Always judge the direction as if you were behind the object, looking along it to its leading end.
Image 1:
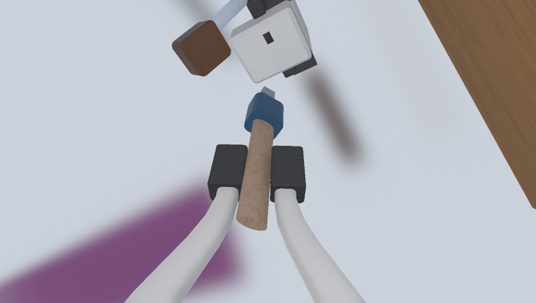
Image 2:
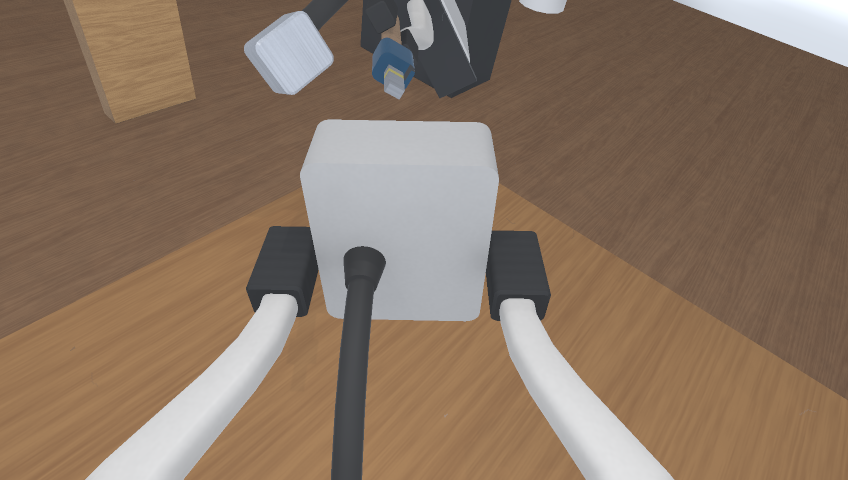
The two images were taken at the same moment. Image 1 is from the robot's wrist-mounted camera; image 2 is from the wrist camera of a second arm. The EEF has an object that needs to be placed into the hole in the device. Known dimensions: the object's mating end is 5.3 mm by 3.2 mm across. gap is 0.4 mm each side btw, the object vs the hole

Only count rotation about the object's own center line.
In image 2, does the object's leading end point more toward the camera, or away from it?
Toward

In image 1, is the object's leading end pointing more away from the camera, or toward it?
Away

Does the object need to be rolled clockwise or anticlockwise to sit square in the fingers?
Anticlockwise
